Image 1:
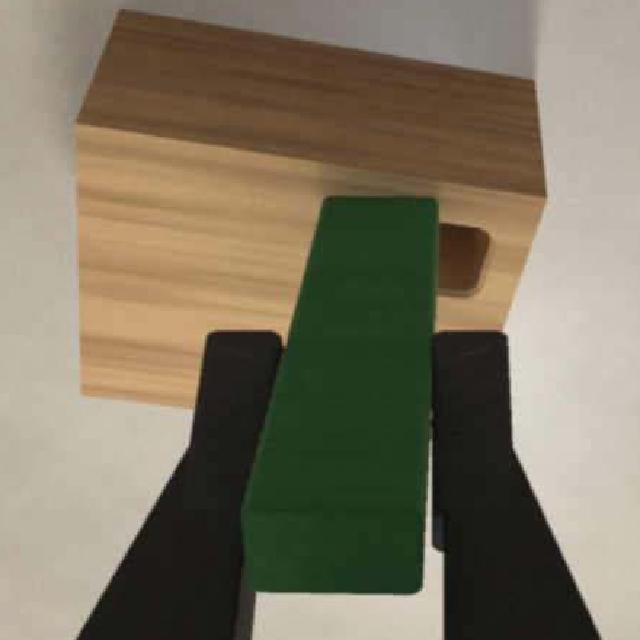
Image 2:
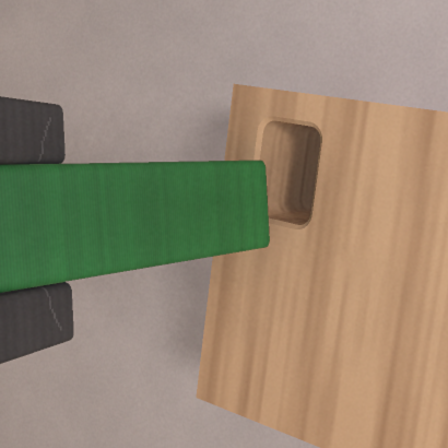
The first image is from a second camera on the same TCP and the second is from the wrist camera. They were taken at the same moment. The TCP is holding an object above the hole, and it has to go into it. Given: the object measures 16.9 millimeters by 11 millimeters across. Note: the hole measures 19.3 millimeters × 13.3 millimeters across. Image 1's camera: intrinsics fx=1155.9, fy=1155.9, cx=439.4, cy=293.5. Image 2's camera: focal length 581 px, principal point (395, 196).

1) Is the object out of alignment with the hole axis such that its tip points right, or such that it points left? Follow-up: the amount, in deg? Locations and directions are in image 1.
right, 1.9 degrees

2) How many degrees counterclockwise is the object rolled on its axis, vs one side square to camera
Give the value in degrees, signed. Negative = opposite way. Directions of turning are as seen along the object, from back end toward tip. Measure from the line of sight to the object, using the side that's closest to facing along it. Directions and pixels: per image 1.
8.8

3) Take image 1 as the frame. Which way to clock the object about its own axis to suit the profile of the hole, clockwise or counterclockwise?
clockwise

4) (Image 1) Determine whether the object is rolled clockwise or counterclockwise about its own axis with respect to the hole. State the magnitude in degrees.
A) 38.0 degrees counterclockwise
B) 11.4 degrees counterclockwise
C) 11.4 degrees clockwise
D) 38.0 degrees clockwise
B

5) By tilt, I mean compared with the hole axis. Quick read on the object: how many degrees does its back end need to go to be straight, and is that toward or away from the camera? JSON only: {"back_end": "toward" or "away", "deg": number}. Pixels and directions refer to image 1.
{"back_end": "away", "deg": 14.3}

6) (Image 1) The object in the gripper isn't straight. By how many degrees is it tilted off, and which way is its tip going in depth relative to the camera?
14.3°, tip away from the camera

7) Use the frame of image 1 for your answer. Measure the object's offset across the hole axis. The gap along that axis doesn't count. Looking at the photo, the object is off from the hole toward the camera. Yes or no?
Yes

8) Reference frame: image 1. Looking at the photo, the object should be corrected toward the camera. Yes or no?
No
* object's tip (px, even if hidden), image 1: (381, 228)
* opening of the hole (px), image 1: (422, 256)
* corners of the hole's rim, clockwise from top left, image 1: (366, 213), (494, 233), (474, 297), (352, 279)
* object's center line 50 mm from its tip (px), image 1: (351, 432)
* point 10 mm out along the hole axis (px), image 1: (421, 303)
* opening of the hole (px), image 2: (284, 172)
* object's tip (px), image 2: (251, 203)
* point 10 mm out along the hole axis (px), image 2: (252, 172)
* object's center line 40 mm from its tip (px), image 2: (25, 224)
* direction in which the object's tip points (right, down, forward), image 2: [0.61, -0.06, 0.79]
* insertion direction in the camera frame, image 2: [0.40, -0.04, 0.92]
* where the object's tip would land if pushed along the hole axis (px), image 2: (256, 203)
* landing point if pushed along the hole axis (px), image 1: (381, 222)
